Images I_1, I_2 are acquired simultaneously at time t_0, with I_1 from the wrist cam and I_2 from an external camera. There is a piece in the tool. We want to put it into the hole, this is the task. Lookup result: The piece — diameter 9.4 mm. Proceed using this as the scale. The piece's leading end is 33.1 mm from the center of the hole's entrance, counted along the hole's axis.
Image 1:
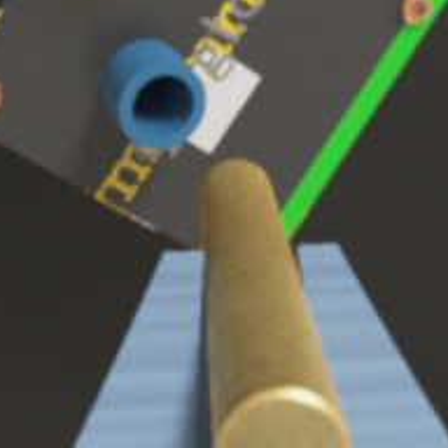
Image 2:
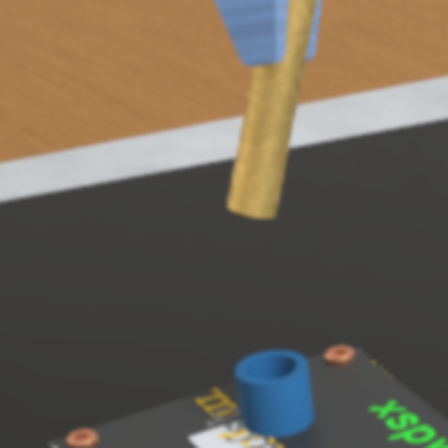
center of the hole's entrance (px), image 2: (271, 367)
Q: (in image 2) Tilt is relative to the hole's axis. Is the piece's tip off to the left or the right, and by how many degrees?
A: The left, 17.9°
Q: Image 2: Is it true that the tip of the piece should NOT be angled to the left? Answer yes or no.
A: yes
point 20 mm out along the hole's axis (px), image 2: (259, 275)
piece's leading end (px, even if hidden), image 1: (235, 195)
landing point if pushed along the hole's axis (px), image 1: (164, 105)
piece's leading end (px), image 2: (250, 212)
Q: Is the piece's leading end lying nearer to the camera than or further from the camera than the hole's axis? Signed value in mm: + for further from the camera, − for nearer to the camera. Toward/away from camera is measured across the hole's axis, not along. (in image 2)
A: -0.1
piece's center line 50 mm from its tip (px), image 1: (265, 361)
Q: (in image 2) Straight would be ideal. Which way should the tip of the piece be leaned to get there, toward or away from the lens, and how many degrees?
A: Away from the lens, 9.4°
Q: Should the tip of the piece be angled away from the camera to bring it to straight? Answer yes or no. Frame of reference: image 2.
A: yes
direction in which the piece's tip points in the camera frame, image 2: [-0.21, 0.90, 0.37]
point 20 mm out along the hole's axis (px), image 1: (203, 155)
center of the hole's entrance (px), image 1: (163, 106)
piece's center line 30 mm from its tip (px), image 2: (280, 55)
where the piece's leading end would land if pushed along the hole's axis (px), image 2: (271, 367)
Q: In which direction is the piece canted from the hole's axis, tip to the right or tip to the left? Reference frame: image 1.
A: right
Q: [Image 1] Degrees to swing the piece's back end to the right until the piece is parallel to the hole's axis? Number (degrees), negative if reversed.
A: 16.8
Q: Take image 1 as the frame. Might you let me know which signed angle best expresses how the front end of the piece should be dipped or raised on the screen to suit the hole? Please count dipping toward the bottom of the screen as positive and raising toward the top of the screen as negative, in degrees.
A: -10.8°
